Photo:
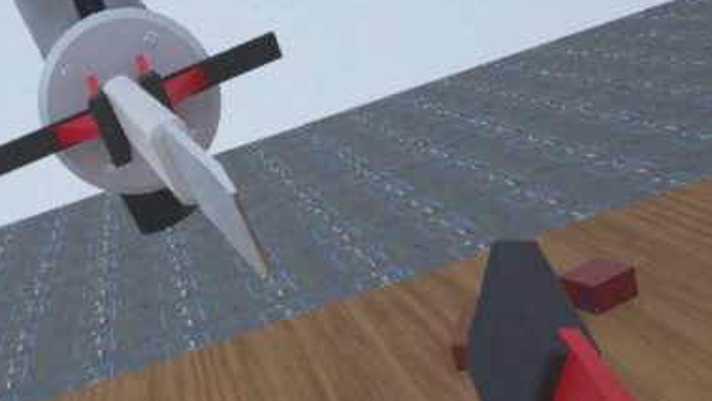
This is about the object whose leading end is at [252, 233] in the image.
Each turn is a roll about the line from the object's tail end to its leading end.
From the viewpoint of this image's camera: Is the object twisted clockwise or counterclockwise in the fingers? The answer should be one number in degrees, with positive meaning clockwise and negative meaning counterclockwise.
-3.6
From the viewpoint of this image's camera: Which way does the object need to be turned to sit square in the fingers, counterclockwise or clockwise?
Clockwise
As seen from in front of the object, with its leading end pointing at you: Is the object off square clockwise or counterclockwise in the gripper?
Counterclockwise
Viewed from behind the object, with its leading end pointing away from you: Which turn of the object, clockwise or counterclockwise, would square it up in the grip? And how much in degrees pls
Counterclockwise, 3.6 degrees
